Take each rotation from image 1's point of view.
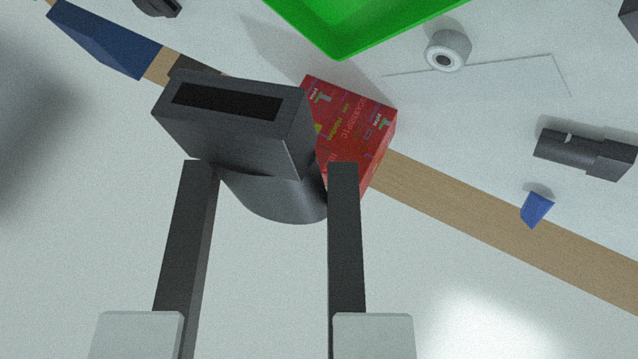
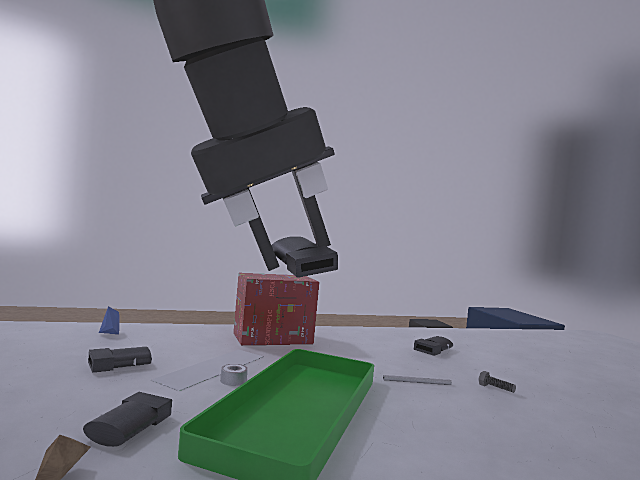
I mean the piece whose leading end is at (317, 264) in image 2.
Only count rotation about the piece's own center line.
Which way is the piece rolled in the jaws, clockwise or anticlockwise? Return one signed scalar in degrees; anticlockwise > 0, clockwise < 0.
-17
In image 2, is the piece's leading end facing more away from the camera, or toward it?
toward
